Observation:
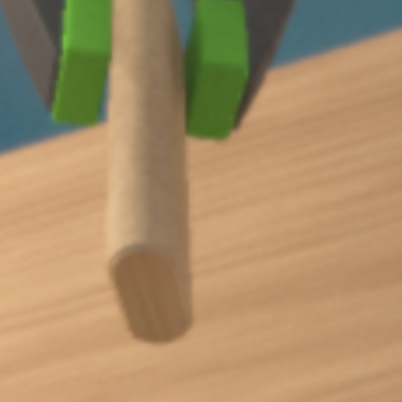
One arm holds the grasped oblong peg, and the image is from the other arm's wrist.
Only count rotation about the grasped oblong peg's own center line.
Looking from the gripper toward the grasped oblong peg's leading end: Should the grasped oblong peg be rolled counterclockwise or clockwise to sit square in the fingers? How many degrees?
counterclockwise, 23 degrees
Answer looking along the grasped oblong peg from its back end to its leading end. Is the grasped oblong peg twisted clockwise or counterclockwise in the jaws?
clockwise
